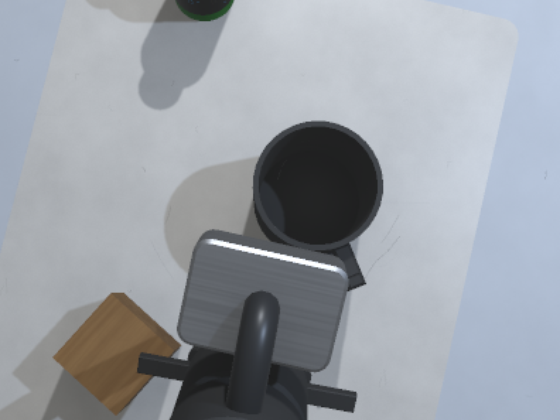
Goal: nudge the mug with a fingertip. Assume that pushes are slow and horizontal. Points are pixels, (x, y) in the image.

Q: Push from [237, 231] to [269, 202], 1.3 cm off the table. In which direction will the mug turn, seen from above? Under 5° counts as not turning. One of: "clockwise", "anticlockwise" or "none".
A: clockwise
